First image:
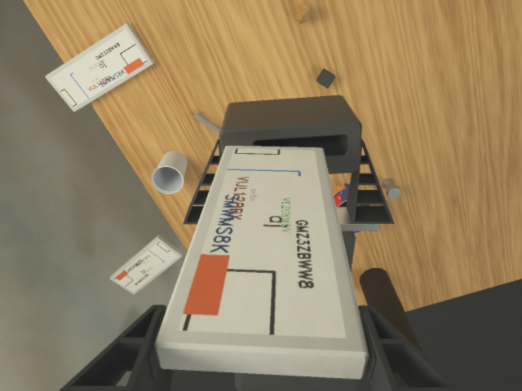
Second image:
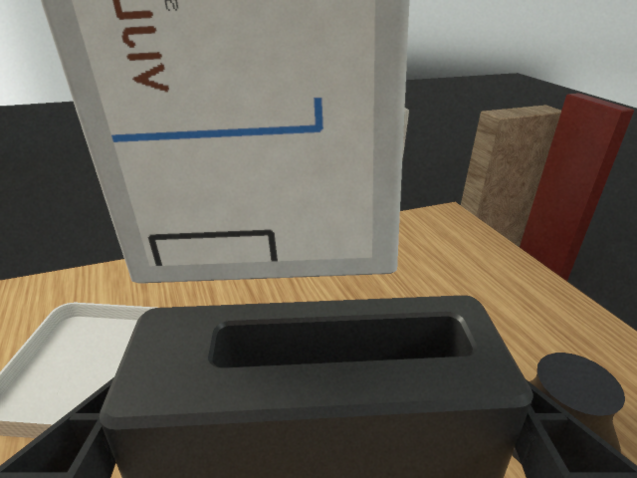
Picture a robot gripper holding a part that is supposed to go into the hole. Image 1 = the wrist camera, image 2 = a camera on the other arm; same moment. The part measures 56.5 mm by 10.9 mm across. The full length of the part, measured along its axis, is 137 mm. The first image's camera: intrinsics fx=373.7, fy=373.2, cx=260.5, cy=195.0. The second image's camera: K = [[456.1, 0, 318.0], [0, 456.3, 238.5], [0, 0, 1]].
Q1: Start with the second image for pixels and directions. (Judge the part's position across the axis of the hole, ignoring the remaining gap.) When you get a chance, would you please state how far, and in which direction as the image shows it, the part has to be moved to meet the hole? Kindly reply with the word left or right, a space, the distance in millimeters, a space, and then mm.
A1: right 17.1 mm

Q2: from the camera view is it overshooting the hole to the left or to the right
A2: to the left

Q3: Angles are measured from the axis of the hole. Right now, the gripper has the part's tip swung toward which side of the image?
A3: Right

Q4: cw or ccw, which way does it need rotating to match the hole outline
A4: ccw

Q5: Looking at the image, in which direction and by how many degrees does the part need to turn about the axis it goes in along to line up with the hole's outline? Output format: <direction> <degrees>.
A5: counterclockwise 4.1

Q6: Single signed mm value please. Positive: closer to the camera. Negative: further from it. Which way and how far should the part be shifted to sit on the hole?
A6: 4.3
